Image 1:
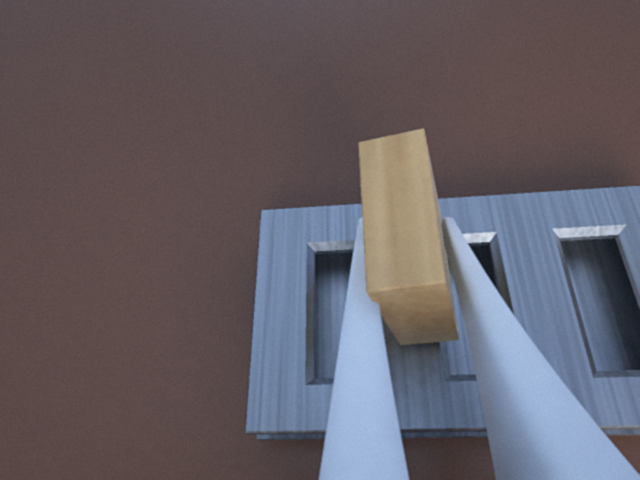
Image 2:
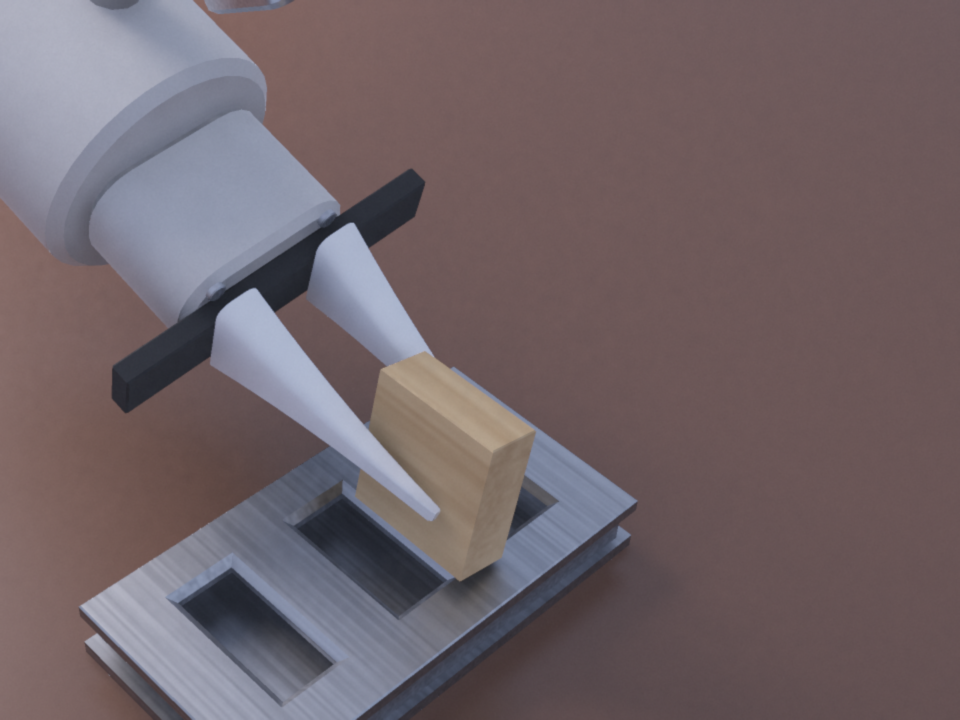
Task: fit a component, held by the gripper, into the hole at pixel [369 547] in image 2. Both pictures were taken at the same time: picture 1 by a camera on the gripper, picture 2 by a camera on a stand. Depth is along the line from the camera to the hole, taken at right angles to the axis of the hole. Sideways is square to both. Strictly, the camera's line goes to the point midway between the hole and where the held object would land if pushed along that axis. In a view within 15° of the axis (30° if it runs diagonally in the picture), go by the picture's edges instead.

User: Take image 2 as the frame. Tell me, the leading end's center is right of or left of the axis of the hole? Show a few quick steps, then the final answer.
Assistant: Leading end at x=427, y=527, hole at x=369, y=547
Gap along the axis ≈ 2.7 mm
Pushed straight in, it lands at x=426, y=535
Its miss has a component of 56.6 px right
Scale that way ≈ 4.21 px/mm
Offset = 56.6 / 4.21 = 13.4 mm
Answer: right
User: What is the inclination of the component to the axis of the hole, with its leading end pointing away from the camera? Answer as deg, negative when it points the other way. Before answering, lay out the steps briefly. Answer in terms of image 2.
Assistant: Leading end at x=427, y=527
30 mm back along its center line: x=450, y=428
If it were straight, that would be at x=432, y=440
The difference has a component of 14.0 px away from the camera
At about 3.16 px/mm, that's 14.0 / 3.16 = 4.4 mm
Its upper end leans asin(4.4 / 30) = 8° that way, so its leading end points towards the camera
Answer: -8
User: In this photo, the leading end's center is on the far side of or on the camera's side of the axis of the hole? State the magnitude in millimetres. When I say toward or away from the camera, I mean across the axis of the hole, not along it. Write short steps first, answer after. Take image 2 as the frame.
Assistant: Image 2: leading end at x=427, y=527, hole at x=369, y=547
Image 1: leading end at x=422, y=277, hole at x=472, y=301
Let g be the gap along the axis, d the offset away from image 2's camera, and s the offset to the right in image 2
s ≈ 13.5 mm
In image 2 it looks 4.9 mm out along the axis: 0.65 g + 0.76 d - 0.02 s = 4.9
In image 1 it looks 0.3 mm out along the axis: 0.4 g - 0.89 d + 0.24 s = 0.3
Solving: g = 2.7 mm, d = 4.5 mm
Answer: far side, 4.5 mm
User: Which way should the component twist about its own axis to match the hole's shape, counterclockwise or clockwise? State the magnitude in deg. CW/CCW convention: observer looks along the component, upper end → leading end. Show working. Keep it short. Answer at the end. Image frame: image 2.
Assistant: Across its leading end, its midline runs from x=376, y=487 to x=480, y=570
Matched to the hole, that would run from x=376, y=487 to x=480, y=570
So it's rolled about 0°
Answer: 0°
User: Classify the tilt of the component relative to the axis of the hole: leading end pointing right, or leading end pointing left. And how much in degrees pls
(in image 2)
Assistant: left, 8°
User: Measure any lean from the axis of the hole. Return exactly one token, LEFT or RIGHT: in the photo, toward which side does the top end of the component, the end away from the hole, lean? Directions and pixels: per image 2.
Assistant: RIGHT
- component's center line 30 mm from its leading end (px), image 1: x=403, y=224
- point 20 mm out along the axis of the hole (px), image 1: x=487, y=269
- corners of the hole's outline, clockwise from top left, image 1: x=434, y=241, x=490, y=238, x=517, y=371, x=451, y=373
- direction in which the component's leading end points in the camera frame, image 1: [0.31, 0.45, 0.84]
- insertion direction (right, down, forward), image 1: [0.12, 0.48, 0.87]
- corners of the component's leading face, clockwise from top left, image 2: x=354, y=497, x=397, y=476, x=501, y=558, x=459, y=582
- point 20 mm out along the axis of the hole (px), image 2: x=371, y=490
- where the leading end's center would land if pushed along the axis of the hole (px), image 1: x=421, y=281
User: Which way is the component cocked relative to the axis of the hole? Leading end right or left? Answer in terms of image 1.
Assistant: right
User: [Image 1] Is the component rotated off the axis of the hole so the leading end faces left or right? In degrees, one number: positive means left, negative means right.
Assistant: -10
